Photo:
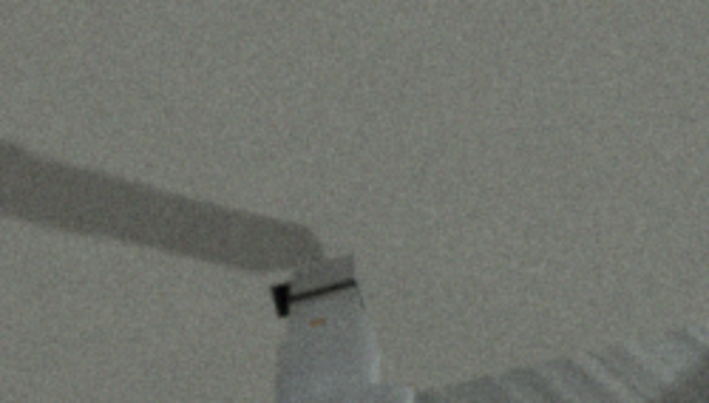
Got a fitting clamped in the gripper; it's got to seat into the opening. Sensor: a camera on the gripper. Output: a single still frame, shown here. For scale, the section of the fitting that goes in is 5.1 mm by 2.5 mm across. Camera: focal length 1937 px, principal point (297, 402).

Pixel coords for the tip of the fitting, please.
(327, 268)
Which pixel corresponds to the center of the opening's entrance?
(306, 294)
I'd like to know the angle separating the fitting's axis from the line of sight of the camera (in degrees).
16°
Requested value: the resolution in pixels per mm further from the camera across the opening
11.7
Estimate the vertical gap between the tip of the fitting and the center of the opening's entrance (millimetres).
2 mm
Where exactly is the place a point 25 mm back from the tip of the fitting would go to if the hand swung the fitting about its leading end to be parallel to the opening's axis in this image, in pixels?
(327, 365)
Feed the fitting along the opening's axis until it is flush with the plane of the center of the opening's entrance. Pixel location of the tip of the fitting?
(327, 261)
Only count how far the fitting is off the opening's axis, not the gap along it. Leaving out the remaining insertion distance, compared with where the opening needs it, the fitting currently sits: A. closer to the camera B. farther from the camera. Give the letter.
A
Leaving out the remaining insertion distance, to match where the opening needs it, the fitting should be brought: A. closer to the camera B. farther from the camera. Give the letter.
B
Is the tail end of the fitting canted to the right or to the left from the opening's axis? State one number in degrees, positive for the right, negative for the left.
0
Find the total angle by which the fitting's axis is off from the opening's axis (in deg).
1°
